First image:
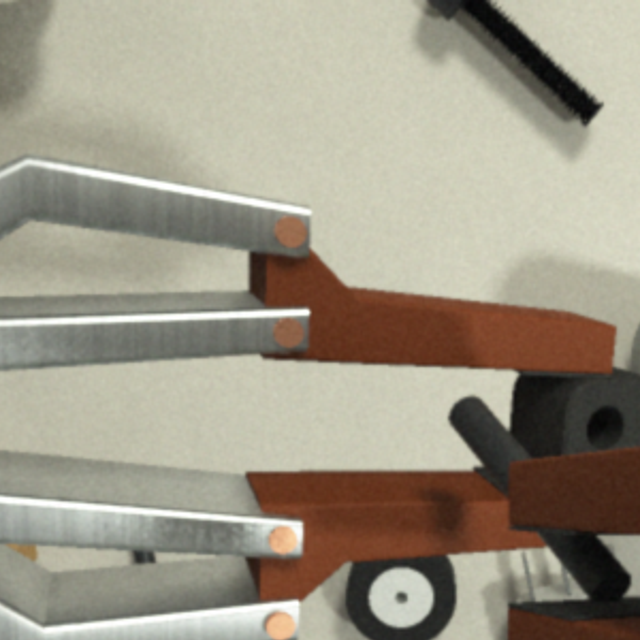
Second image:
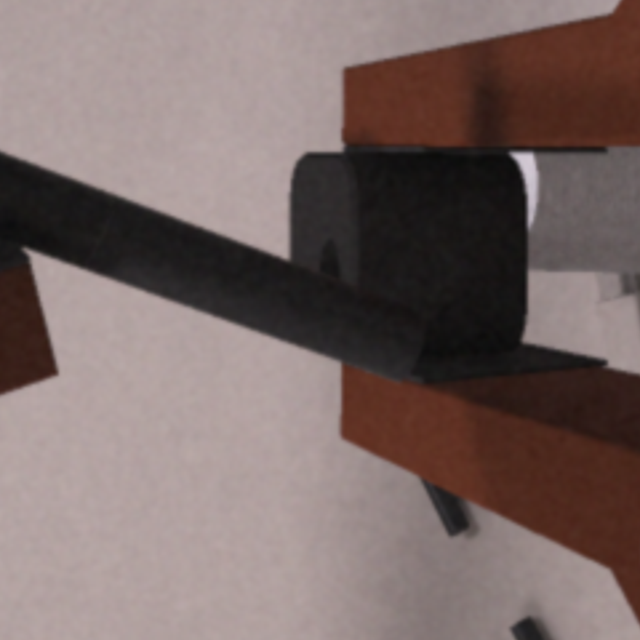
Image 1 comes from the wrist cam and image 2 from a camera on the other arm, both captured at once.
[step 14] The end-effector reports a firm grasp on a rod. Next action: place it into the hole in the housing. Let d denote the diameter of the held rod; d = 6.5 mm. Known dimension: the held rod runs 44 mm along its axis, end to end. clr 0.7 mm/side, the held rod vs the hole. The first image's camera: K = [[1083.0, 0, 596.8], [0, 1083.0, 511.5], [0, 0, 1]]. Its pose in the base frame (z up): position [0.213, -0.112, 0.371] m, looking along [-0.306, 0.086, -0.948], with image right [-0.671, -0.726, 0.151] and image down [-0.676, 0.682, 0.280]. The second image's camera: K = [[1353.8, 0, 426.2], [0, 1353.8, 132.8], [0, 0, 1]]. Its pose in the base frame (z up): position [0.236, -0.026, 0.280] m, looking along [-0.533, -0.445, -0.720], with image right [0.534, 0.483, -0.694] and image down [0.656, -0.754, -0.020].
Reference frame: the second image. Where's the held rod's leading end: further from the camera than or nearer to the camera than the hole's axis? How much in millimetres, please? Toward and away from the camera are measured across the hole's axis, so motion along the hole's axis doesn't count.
Nearer, 28.1 mm
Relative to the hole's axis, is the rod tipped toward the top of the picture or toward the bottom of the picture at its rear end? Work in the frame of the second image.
Up
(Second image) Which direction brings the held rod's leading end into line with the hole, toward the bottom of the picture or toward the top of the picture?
Up
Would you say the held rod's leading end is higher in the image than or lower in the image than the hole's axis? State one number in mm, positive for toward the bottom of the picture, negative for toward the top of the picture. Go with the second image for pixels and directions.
7.0
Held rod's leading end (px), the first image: [466, 412]
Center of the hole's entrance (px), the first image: [606, 428]
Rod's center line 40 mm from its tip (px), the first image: [595, 568]
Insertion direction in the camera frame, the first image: [-0.55, -0.27, 0.79]
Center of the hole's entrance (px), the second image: [328, 275]
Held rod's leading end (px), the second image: [409, 346]
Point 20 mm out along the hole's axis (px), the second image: [138, 281]
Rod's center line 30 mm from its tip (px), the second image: [77, 223]
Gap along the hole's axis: 1.3 mm
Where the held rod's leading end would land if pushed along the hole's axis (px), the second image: [423, 345]
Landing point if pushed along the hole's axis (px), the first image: [462, 411]
